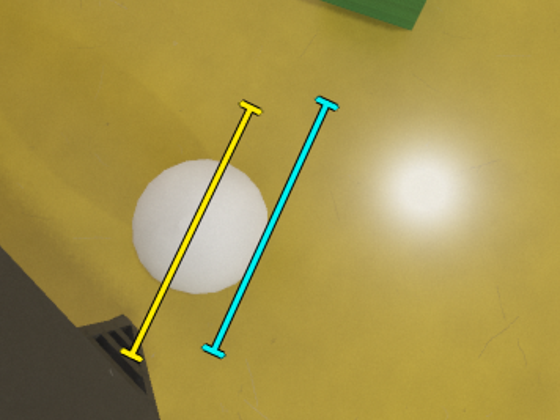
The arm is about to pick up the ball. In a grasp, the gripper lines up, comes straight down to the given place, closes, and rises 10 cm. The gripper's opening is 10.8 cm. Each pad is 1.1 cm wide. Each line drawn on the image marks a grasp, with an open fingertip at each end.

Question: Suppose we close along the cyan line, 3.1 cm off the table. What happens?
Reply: A finger catches its edge, and pushes it aside.
